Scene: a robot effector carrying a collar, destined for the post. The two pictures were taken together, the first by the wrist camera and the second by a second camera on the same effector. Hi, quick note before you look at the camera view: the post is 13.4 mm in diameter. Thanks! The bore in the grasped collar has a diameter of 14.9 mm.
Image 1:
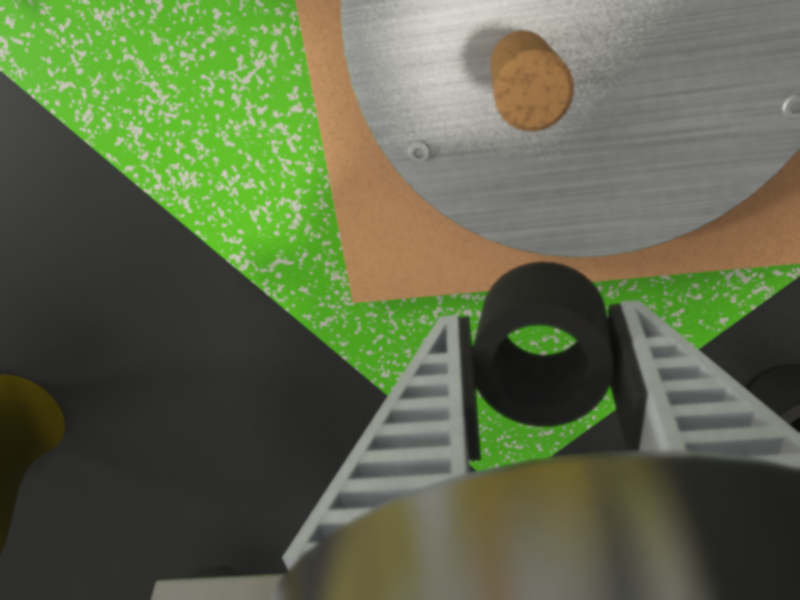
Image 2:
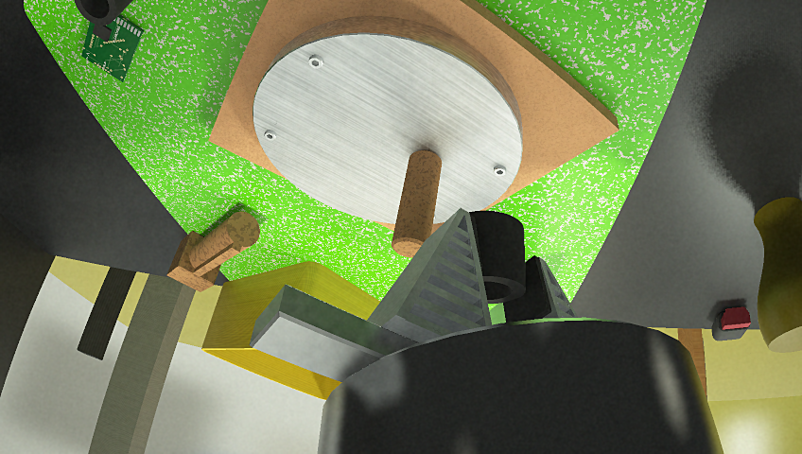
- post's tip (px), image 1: (534,92)
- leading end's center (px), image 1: (543,318)
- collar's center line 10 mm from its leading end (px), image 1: (541,343)
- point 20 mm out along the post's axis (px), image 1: (543,115)
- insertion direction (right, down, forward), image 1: [0.10, -0.43, 0.90]
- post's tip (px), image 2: (409,249)
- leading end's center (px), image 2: (484,229)
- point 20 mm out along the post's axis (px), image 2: (400,301)
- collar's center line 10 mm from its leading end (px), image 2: (484,262)
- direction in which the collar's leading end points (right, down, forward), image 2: [0.09, -0.89, 0.46]
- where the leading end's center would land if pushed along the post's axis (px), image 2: (486,207)
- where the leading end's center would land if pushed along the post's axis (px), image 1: (539,300)
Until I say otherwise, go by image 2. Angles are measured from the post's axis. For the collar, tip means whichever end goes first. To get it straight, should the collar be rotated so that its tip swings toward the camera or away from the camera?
Away from the camera
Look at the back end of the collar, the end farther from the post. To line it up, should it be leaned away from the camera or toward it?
Toward it
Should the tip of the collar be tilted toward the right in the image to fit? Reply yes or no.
yes
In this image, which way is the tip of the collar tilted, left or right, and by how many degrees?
Left, 4 degrees
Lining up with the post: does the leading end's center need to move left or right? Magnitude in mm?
22.5 mm left
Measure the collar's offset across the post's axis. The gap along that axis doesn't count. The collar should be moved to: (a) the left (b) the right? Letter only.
a
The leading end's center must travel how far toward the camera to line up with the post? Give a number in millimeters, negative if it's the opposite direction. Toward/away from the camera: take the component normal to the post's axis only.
-31.4
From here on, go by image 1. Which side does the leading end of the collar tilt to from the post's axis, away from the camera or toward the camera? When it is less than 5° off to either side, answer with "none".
none
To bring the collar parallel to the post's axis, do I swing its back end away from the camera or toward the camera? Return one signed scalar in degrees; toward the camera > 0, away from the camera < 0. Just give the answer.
-3
